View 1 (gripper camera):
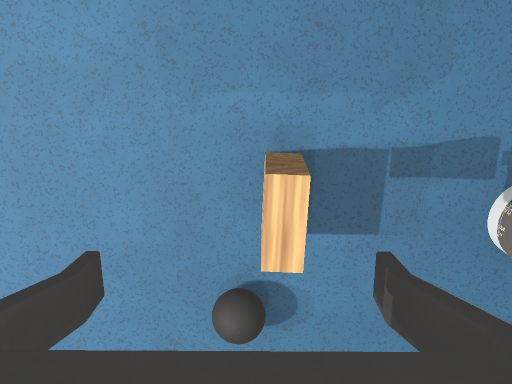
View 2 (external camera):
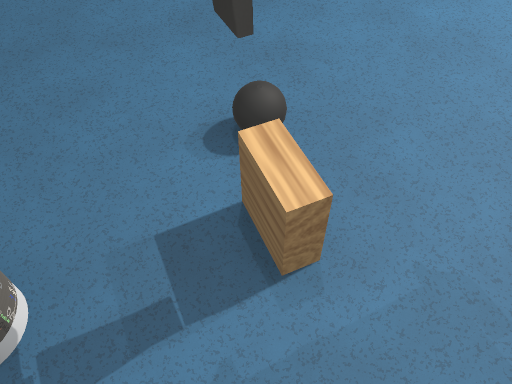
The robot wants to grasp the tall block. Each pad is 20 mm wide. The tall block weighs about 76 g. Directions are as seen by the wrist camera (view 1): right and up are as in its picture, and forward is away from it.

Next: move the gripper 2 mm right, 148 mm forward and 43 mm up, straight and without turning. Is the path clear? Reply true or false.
true

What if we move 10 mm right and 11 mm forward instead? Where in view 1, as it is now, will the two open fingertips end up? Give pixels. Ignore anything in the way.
(136, 269) and (392, 269)

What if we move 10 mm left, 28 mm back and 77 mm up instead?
(41, 59) and (365, 57)

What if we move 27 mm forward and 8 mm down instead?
(122, 279) and (358, 280)
